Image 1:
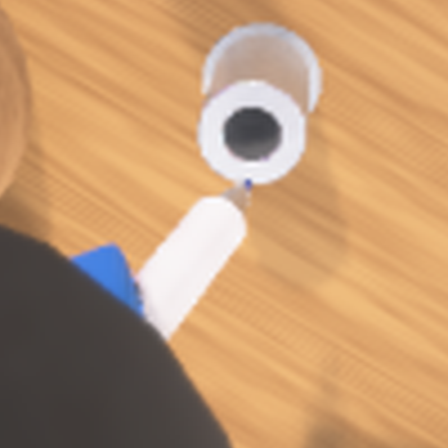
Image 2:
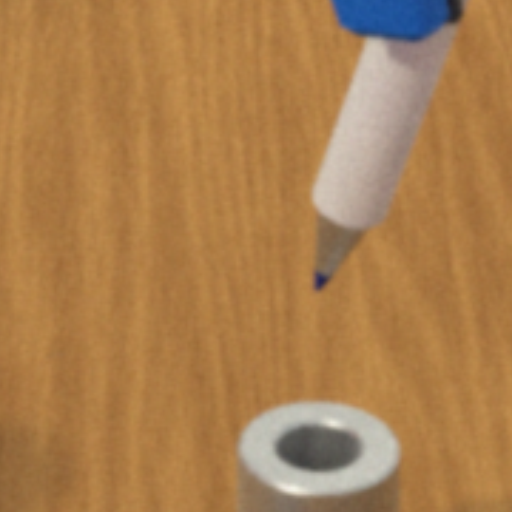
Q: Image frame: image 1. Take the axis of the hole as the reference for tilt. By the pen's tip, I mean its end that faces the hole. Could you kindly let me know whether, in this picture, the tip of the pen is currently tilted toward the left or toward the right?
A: The tip is tilted toward the right.
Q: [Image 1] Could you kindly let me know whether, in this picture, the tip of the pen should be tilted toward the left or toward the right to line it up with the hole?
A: The tip should be tilted toward the left.
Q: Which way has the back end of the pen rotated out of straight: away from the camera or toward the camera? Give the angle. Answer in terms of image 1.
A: Away from the camera, 9.5°
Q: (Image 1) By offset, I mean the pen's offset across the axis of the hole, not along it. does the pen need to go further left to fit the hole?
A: yes
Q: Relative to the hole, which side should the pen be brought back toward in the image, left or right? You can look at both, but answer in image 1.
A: Left
